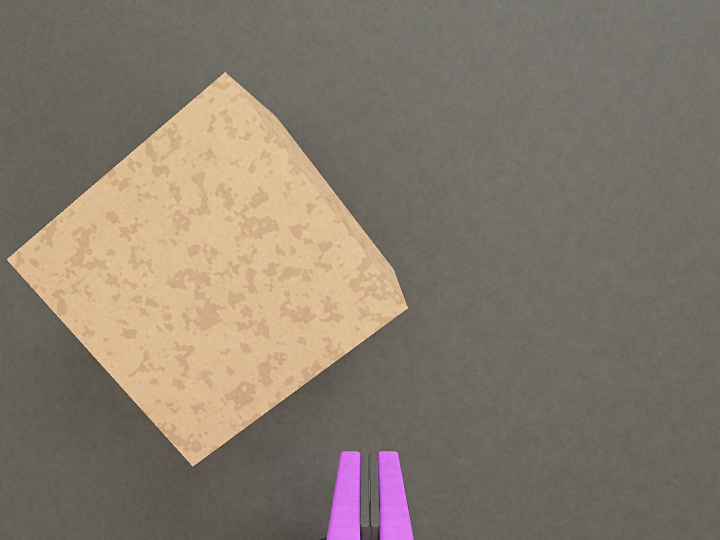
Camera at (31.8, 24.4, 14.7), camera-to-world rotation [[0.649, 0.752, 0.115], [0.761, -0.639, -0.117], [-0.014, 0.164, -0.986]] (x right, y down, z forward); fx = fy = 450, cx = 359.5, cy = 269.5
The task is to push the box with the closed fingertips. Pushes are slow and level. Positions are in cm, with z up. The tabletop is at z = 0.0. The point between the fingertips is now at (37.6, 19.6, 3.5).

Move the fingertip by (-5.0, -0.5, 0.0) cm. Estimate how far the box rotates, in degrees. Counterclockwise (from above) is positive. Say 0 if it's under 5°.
-20

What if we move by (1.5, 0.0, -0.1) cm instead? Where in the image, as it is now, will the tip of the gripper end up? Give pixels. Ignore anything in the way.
(405, 512)

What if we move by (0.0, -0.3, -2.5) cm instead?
(361, 434)

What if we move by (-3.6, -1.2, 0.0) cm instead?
(246, 405)

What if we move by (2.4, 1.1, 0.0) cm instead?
(457, 512)

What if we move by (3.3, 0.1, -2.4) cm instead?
(433, 497)

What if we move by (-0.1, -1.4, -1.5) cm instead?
(331, 471)
